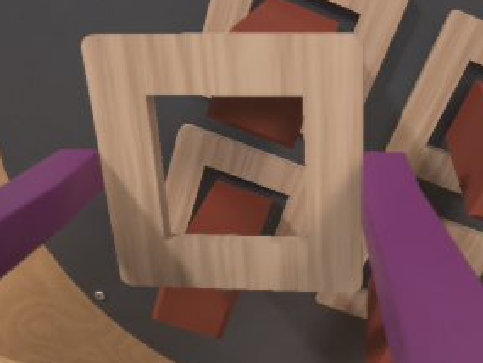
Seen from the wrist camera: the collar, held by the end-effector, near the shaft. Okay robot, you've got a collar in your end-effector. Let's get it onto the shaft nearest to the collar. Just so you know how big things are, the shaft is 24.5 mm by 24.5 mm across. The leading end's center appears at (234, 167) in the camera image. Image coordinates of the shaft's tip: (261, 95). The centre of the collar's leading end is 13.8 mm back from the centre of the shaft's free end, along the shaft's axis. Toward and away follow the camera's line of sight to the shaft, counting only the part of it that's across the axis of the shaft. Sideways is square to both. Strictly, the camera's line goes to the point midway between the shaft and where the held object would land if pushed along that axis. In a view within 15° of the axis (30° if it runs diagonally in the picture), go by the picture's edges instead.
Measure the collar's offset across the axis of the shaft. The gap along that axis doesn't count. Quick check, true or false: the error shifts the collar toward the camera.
False
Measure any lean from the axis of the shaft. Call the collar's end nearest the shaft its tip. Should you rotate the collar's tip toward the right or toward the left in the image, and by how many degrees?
Toward the left, 6.5°
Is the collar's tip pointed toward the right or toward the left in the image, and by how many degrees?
Toward the right, 6.5°
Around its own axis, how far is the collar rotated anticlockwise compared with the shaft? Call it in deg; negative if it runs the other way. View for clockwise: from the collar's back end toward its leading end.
+22.5
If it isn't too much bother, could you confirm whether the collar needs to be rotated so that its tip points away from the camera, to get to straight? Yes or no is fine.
No
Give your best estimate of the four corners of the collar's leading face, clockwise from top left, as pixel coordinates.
(89, 33), (363, 32), (362, 285), (129, 277)
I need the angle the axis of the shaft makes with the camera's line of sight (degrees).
22.3°
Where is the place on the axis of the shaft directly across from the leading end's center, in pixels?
(249, 114)
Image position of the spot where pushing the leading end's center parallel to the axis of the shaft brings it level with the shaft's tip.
(247, 144)
